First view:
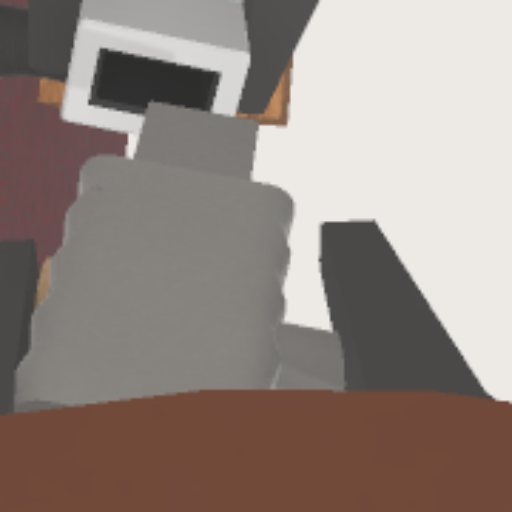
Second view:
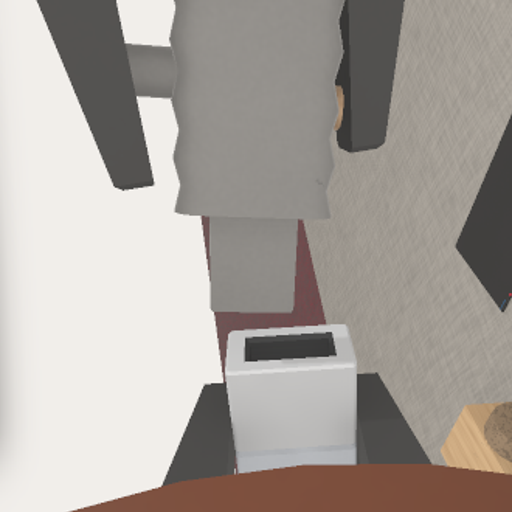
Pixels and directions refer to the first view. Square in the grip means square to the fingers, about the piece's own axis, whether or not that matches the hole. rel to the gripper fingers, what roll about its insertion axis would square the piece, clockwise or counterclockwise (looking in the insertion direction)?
counterclockwise
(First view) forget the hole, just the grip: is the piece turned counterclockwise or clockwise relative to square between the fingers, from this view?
clockwise
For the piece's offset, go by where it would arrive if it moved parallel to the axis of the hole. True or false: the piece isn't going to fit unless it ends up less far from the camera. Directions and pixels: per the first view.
True
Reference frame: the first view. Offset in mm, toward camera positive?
-1.4 mm
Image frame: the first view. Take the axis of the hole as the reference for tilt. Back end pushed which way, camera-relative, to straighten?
Toward the camera.
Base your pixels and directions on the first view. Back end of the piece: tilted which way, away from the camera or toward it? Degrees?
Away from the camera, 8°
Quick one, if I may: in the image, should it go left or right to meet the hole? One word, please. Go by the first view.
left
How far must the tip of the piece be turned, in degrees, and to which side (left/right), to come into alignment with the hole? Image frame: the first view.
8 degrees, left
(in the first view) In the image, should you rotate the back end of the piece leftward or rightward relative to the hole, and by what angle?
Rightward, 8°
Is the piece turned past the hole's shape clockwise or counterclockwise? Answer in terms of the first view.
counterclockwise
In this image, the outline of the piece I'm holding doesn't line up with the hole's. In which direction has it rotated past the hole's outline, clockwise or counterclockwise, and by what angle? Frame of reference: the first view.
Counterclockwise, 5°.
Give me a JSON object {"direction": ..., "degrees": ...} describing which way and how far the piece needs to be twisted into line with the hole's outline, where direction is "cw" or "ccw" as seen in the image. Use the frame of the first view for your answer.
{"direction": "cw", "degrees": 5}
